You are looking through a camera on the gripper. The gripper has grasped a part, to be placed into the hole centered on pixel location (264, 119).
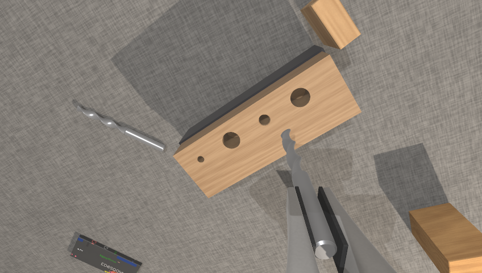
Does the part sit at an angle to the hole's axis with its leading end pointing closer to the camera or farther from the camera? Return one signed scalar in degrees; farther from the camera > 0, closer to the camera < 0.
-1
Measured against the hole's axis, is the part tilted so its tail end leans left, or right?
right
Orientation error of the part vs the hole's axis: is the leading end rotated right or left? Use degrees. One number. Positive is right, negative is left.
-2
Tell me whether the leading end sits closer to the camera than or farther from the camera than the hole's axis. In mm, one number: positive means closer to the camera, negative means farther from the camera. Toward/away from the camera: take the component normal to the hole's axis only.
+1.2
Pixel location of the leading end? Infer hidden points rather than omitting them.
(285,133)
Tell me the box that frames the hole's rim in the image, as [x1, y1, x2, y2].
[258, 114, 269, 125]
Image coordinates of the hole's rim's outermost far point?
(264,125)
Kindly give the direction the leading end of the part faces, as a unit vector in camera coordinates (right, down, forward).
[0.03, -0.39, 0.92]
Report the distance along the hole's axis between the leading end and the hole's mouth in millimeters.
35.2 mm
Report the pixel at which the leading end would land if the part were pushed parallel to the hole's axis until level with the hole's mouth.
(281,116)
